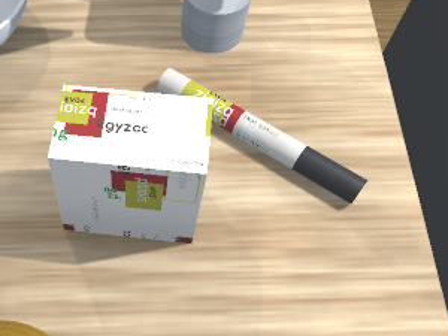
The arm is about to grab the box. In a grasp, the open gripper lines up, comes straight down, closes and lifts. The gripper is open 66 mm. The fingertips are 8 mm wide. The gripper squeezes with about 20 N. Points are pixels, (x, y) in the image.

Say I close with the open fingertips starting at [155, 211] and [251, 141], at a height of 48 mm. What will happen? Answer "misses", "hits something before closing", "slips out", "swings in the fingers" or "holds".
slips out
